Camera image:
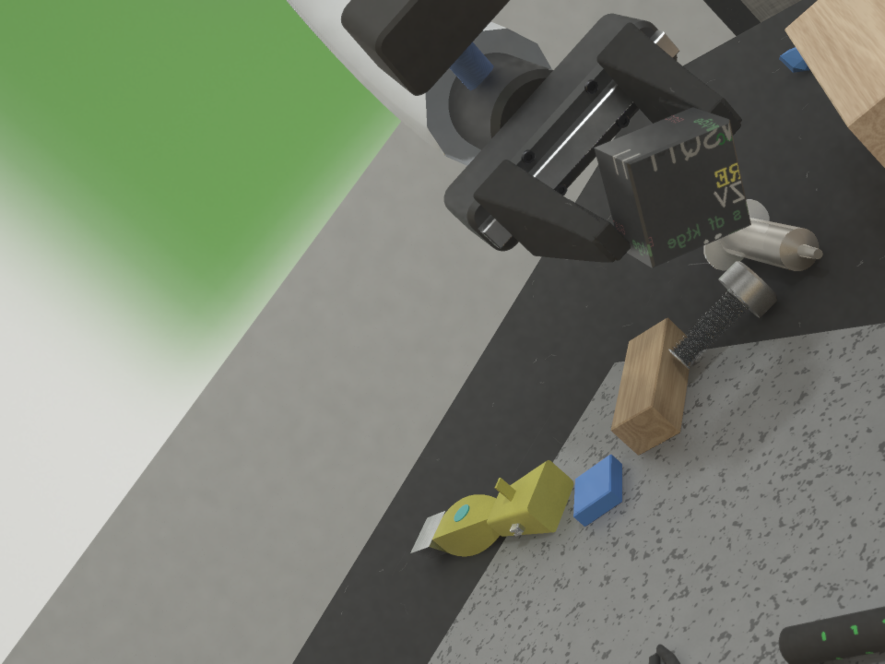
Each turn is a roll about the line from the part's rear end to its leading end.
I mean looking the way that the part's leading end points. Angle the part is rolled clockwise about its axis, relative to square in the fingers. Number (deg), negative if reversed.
-27
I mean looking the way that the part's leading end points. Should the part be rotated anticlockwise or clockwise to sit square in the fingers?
clockwise
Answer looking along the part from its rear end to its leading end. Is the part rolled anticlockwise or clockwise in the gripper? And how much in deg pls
anticlockwise, 27°
